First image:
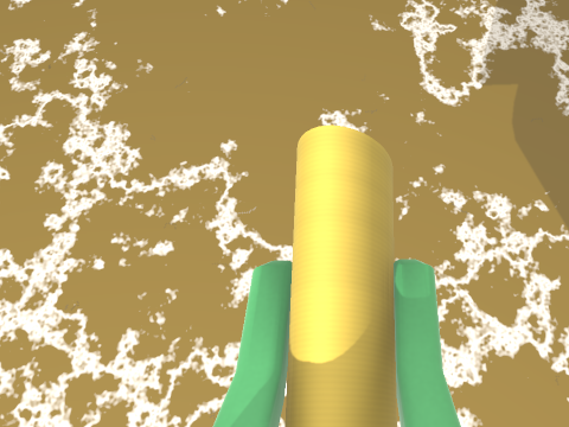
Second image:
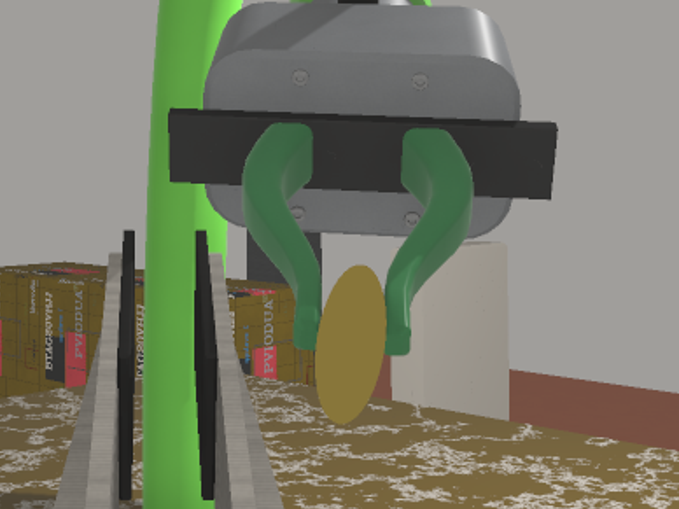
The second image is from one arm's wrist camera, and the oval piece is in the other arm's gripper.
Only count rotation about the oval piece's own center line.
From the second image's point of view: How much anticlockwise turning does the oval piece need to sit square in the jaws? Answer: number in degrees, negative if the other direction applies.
+6.6
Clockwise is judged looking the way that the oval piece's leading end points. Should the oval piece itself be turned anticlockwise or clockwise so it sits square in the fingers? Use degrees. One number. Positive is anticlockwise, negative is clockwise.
-6.6
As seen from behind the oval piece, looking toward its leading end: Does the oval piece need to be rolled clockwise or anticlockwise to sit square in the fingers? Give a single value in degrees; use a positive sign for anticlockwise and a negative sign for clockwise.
-6.6
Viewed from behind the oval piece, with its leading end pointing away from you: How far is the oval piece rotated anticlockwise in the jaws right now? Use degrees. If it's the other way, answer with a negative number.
+6.6
